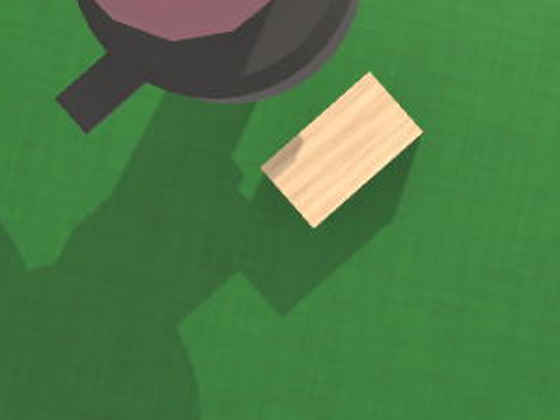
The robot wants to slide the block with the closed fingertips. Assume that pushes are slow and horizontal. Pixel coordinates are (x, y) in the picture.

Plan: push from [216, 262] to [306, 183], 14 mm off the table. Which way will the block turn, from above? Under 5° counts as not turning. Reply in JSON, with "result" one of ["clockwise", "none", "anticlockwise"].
{"result": "none"}
